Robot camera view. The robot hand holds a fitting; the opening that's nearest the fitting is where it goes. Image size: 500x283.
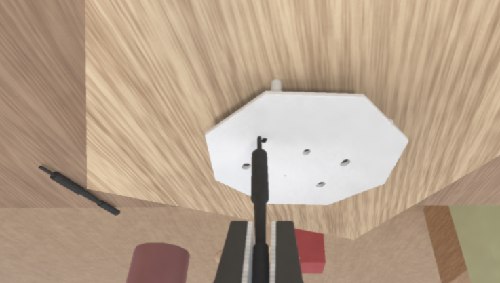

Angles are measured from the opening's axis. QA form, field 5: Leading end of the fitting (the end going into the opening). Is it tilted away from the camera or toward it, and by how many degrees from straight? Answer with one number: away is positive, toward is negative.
18°
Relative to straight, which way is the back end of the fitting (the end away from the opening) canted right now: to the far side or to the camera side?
Camera side
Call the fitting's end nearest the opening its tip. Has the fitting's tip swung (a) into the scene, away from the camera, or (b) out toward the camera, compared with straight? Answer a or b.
a
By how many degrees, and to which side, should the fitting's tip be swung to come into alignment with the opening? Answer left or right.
2 degrees, right
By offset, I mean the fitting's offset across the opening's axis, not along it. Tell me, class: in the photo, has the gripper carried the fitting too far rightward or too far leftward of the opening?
It has carried it too far leftward.
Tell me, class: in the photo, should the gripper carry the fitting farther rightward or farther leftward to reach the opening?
It should carry it farther rightward.
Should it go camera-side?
No.
